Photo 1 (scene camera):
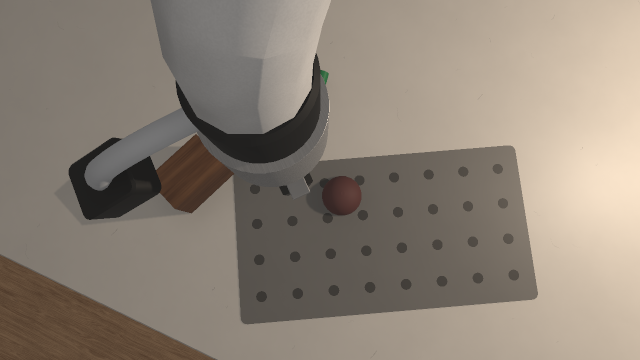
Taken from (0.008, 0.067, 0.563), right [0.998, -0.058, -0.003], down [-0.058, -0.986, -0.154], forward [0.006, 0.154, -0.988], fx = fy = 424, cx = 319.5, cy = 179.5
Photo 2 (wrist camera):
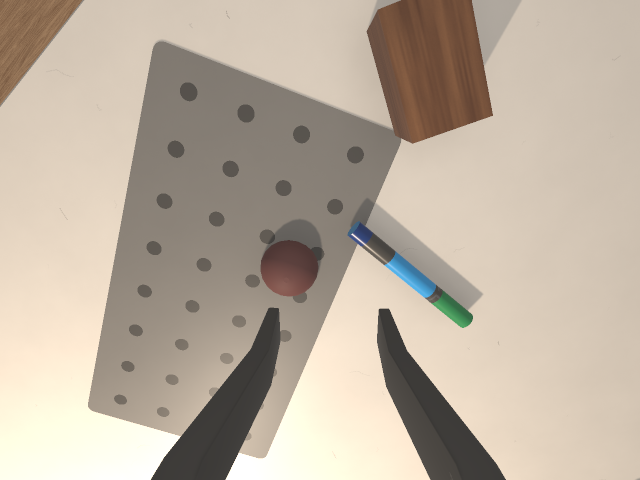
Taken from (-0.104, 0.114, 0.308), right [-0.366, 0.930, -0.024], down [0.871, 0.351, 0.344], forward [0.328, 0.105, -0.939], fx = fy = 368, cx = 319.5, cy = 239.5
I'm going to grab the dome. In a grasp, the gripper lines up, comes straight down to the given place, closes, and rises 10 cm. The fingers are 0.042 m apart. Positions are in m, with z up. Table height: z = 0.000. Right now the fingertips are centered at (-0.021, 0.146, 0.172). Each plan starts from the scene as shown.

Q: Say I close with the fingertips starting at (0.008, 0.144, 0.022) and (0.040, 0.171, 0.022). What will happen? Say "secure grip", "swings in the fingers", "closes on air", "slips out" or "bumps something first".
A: closes on air

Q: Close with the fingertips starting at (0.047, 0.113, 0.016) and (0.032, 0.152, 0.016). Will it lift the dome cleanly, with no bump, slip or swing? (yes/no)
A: no
